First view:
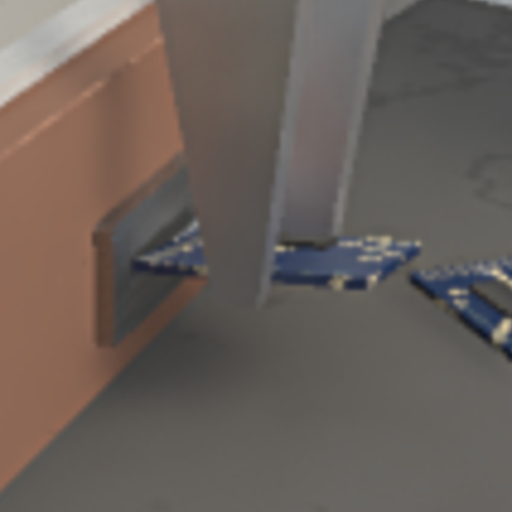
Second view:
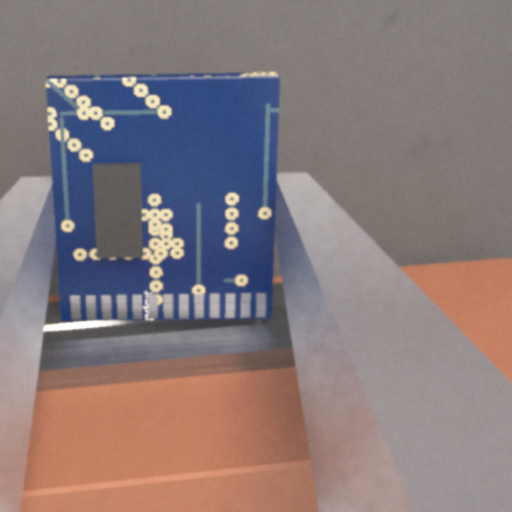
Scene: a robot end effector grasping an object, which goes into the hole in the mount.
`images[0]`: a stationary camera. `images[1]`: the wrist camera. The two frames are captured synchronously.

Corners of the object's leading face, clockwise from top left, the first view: (131, 260), (198, 226), (198, 237), (131, 272)
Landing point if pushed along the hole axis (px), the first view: (164, 248)
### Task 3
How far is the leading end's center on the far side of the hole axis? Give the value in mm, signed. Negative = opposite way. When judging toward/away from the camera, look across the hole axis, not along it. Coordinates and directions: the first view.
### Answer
-1.7
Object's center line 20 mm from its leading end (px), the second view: (164, 178)
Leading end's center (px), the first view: (166, 248)
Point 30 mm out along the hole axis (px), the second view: (148, 104)
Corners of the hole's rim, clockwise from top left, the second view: (36, 328), (256, 309), (263, 321), (38, 341)
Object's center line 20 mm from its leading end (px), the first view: (302, 258)
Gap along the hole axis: 0.3 mm
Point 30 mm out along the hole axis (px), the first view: (373, 262)
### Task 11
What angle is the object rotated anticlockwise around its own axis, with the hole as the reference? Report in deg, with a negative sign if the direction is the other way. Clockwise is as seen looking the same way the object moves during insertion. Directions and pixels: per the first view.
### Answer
-9
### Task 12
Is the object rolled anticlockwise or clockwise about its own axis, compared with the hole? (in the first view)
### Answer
Clockwise
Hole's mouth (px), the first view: (169, 236)
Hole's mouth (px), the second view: (150, 325)
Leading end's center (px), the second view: (166, 317)
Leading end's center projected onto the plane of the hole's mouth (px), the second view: (166, 319)
